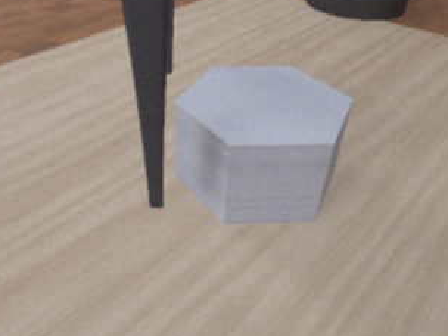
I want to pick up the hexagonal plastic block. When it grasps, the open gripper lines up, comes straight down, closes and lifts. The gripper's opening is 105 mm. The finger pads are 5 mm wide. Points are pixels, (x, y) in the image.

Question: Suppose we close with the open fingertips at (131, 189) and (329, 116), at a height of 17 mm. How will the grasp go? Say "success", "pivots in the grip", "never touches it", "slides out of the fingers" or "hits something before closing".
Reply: success
